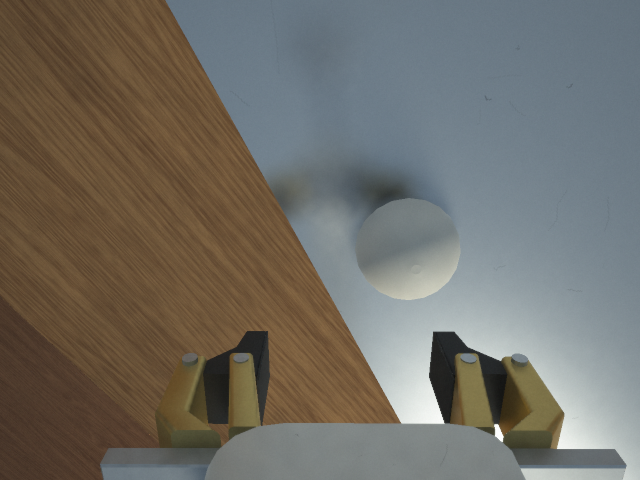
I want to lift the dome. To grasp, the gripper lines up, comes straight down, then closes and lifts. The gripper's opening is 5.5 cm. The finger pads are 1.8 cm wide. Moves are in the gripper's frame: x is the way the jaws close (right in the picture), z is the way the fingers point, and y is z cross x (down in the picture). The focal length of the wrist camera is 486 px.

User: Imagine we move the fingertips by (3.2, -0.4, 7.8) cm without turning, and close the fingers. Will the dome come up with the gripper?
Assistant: Yes

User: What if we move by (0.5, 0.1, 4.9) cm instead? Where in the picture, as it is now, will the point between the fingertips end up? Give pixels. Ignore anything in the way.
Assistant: (355, 290)

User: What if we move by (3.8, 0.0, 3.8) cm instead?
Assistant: (436, 300)

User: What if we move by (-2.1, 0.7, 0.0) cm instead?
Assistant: (287, 371)

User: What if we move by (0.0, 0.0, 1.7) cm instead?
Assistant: (347, 327)
